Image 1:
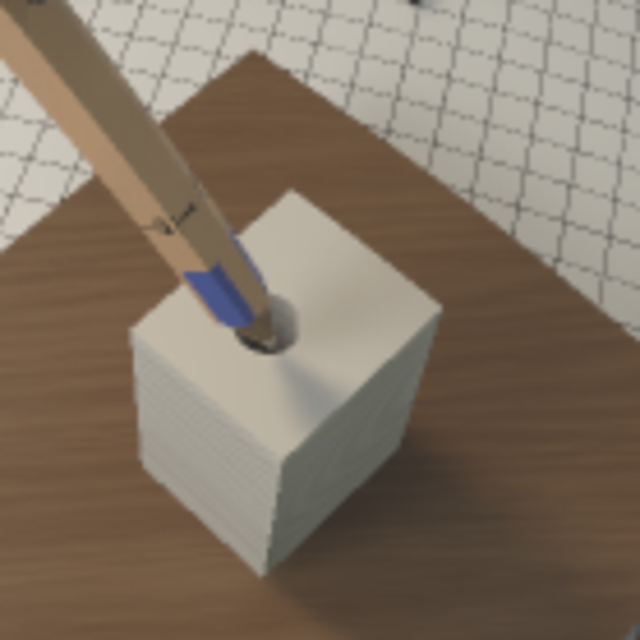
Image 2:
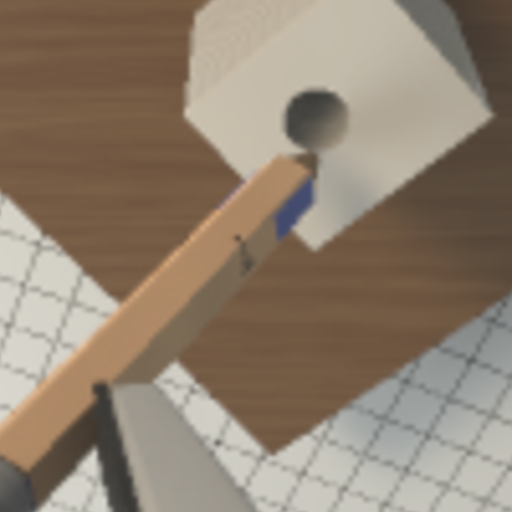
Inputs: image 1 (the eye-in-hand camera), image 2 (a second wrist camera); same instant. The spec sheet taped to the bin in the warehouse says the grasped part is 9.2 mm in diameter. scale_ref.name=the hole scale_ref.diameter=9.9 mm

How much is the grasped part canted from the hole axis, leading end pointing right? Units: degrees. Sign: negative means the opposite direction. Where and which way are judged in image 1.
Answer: 22
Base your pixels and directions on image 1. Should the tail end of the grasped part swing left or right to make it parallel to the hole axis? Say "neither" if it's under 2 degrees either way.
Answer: right
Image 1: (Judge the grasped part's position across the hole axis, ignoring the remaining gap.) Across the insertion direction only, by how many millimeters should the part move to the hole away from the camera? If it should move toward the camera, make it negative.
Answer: +4.2 mm
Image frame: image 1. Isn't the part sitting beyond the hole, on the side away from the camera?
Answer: No
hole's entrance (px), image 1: [266, 323]
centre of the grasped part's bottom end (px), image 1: [271, 345]
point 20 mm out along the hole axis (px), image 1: [273, 242]
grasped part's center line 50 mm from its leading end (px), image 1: [116, 133]
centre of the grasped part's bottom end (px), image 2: [317, 152]
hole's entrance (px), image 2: [317, 121]
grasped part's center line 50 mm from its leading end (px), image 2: [173, 305]
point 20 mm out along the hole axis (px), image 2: [323, 180]
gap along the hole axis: 0.0013 m
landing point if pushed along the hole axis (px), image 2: [317, 148]
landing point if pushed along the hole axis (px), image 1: [271, 350]
